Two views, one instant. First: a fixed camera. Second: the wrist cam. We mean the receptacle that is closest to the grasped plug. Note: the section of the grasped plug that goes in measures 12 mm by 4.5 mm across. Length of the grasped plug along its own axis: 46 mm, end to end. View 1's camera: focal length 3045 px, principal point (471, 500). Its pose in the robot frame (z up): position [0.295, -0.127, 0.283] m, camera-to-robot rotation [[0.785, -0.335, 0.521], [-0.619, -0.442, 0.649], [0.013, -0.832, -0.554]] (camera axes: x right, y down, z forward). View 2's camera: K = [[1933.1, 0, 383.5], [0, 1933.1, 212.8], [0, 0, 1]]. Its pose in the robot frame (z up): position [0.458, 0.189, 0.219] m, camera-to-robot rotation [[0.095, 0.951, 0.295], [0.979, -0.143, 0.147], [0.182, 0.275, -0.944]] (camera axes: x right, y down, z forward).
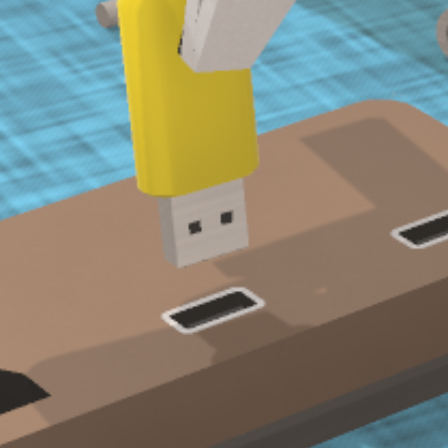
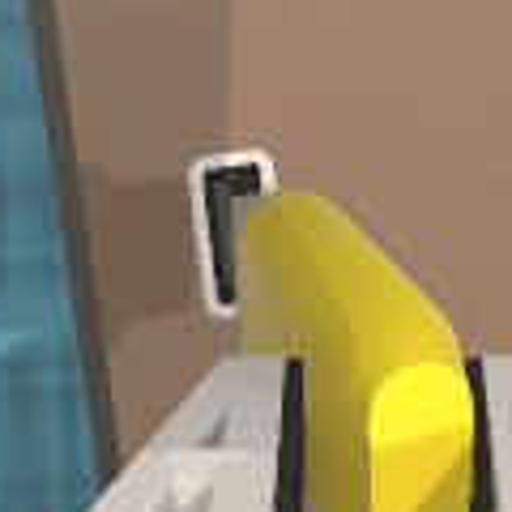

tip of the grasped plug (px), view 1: (206, 253)
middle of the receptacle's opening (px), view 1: (213, 310)
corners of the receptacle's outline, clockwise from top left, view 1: (167, 316), (238, 290), (258, 304), (187, 330)
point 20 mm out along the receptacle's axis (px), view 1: (208, 189)
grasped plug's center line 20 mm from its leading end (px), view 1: (194, 126)
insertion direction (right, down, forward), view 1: [-0.01, 0.83, 0.55]
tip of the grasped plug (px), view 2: (259, 262)
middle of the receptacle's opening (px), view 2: (238, 234)
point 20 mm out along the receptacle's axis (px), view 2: (266, 307)
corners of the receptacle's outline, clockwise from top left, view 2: (200, 170), (259, 161), (275, 297), (218, 306)
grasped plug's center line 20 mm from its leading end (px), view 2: (318, 338)
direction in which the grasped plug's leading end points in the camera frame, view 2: [-0.28, -0.26, 0.93]
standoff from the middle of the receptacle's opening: 9.3 mm
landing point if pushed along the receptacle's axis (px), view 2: (247, 231)
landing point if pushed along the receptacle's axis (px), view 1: (209, 308)
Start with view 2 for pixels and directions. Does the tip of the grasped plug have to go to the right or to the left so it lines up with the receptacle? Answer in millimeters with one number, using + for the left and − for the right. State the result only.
0.8
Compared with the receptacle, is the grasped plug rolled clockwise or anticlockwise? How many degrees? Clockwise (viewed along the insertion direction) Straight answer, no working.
4.5° clockwise
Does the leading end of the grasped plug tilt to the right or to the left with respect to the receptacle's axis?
left
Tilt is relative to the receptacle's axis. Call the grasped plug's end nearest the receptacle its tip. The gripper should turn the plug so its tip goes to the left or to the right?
So the tip goes to the right.
